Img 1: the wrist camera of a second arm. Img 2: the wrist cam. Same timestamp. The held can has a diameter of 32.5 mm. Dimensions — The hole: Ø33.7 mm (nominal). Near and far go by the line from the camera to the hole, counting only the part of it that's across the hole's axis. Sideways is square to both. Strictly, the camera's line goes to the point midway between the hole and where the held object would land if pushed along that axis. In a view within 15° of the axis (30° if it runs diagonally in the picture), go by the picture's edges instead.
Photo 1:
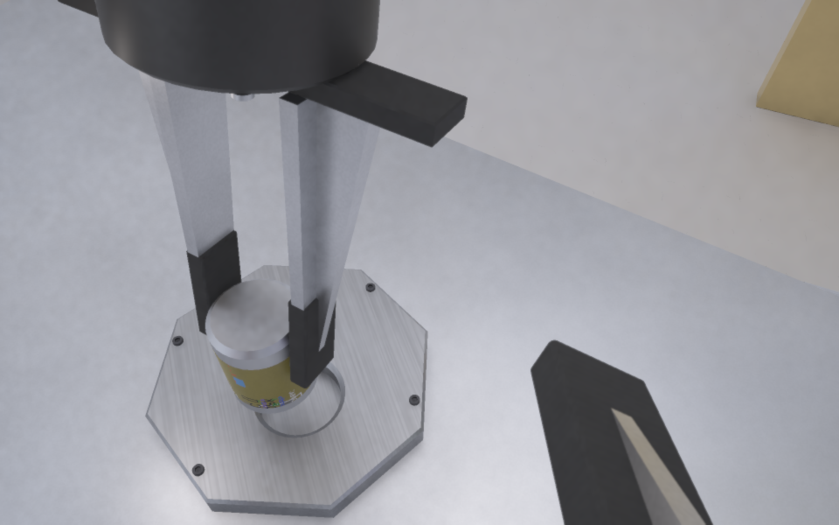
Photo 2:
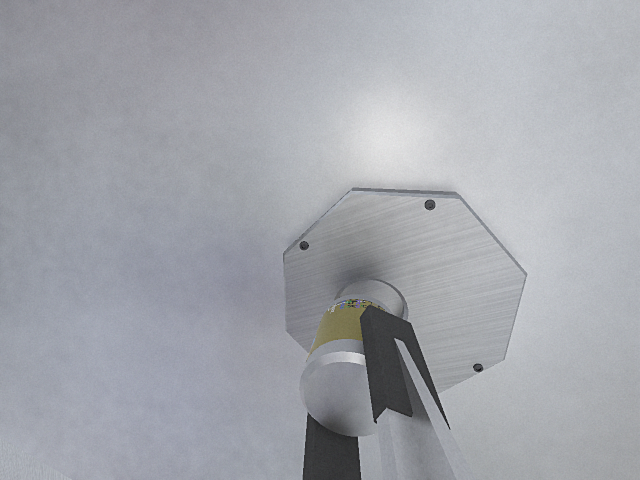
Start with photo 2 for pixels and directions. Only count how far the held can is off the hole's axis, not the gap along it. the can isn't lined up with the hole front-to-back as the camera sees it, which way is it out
forward, toward the camera
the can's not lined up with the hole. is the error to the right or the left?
to the left
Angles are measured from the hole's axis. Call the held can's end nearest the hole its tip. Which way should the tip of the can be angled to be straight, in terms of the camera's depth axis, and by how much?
Toward the camera, 1.5°
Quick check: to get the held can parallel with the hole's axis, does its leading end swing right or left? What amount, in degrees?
0.6° right
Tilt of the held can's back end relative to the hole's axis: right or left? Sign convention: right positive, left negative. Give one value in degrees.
0.6
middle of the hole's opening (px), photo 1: [299, 394]
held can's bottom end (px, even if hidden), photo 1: [276, 376]
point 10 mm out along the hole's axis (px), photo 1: [296, 382]
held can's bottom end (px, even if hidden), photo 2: [358, 326]
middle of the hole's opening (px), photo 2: [369, 312]
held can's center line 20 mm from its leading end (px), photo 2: [354, 355]
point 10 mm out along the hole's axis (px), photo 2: [368, 323]
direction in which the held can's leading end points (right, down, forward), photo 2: [0.19, -0.31, 0.93]
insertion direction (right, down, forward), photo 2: [0.20, -0.33, 0.92]
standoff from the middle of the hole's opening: 22 mm
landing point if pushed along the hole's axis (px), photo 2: [362, 301]
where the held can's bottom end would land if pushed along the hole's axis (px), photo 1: [284, 402]
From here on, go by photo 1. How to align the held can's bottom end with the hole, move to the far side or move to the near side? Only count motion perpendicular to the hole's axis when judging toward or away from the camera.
far side
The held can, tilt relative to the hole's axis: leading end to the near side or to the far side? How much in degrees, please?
1.2° to the near side
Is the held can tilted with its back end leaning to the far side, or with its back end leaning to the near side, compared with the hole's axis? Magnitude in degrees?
1.2° to the far side
